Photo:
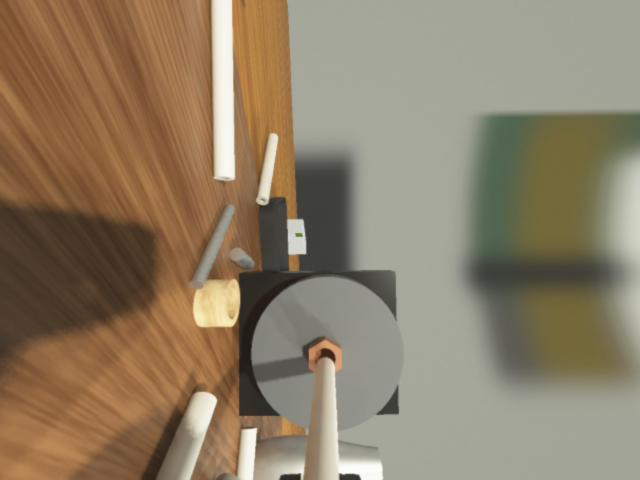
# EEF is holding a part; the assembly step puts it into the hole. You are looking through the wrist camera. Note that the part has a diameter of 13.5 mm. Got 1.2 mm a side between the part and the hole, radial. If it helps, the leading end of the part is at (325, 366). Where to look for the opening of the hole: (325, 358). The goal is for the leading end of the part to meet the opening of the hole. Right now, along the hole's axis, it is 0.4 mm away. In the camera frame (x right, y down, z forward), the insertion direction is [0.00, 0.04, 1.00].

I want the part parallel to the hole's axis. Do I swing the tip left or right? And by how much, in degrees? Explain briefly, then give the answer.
Tip at (325, 366)
50 mm back along its center line: (323, 405)
If it were straight, that would be at (326, 406)
The difference has a component of 2.8 px left
At about 1.81 px/mm, that's 2.8 / 1.81 = 1.5 mm
Its back end leans asin(1.5 / 50) = 2° that way, so its tip points right
Answer: left, 2 degrees
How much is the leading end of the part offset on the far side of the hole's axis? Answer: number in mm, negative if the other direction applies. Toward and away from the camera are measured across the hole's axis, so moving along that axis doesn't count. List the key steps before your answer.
Tip at (325, 366), hole at (325, 358)
Gap along the axis ≈ 0.4 mm
Pushed straight in, it lands at (325, 366)
Its miss has a component of 7.6 px farther from the camera
Scale that way ≈ 1.37 px/mm
Offset = 7.6 / 1.37 = 5.5 mm
Answer: +5.5
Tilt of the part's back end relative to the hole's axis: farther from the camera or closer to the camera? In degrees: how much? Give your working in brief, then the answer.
Tip at (325, 366)
50 mm back along its center line: (323, 405)
If it were straight, that would be at (326, 406)
The difference has a component of 1.6 px closer to the camera
At about 1.86 px/mm, that's 1.6 / 1.86 = 0.9 mm
Its back end leans asin(0.9 / 50) = 1° that way, so its tip points farther from the camera
Answer: closer, 1 degree
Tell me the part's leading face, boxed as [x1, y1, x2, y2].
[316, 357, 334, 375]
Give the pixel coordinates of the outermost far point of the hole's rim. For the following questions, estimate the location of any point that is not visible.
(325, 369)
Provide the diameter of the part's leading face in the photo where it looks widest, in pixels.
19 px
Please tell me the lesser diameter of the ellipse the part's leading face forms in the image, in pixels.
18 px
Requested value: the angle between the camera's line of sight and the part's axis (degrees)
23 degrees
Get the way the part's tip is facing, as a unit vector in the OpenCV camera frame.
[0.03, 0.06, 1.00]
